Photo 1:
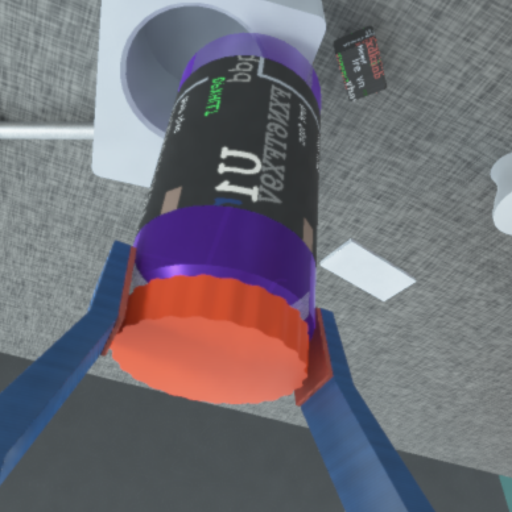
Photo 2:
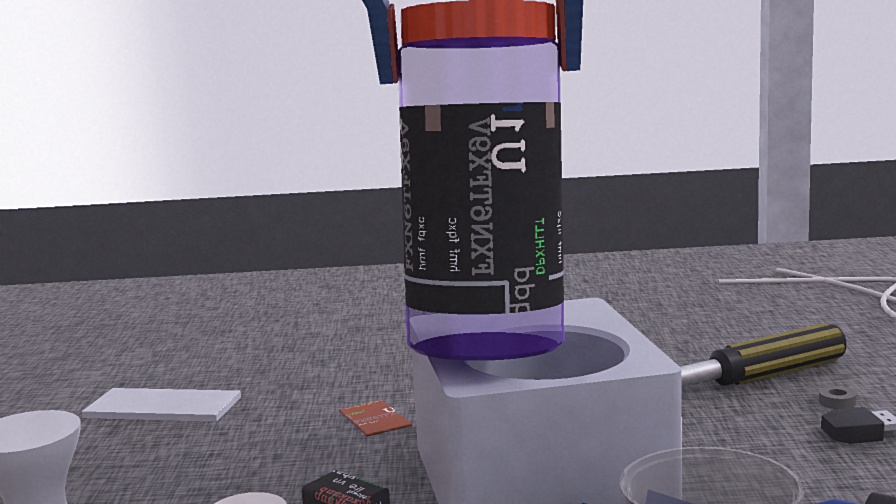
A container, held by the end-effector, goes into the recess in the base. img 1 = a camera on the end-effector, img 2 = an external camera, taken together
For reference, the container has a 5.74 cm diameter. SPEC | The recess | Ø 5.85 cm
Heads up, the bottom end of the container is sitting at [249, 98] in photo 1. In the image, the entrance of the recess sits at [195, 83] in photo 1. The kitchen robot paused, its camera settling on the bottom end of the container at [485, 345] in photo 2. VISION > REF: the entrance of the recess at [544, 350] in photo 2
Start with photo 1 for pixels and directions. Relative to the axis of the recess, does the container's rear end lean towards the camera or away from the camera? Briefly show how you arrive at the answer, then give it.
If it were straight, the container would be seen about 29° from end-on
It's seen about 36° from end-on
Its rear end leans 36 - 29 = 7° away from the camera, so its leading end points towards the camera
Final answer: away
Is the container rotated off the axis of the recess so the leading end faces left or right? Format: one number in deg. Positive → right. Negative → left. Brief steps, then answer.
Leading end at [249, 98]
50 mm back along its center line: [236, 185]
If it were straight, that would be at [247, 174]
The difference has a component of 9.4 px left
At about 2.85 px/mm, that's 9.4 / 2.85 = 3.3 mm
Its rear end leans asin(3.3 / 50) = 4° that way, so its leading end points right
Final answer: 4
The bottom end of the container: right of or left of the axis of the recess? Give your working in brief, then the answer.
Leading end at [249, 98], recess at [195, 83]
Gap along the axis ≈ 5.1 mm
Pushed straight in, it lands at [250, 91]
Its miss has a component of 55.1 px right
Scale that way ≈ 2.41 px/mm
Offset = 55.1 / 2.41 = 22.9 mm
Final answer: right
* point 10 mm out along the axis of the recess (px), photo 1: [193, 96]
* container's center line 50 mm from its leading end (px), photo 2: [482, 208]
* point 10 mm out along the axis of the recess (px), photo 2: [543, 324]
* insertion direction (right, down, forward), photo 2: [0.05, 0.97, 0.24]
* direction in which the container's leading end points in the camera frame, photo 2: [0.03, 0.99, 0.11]
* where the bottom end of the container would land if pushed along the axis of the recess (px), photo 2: [486, 358]
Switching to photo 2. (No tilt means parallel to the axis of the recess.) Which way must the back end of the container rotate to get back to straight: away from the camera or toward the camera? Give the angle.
Toward the camera, 7°
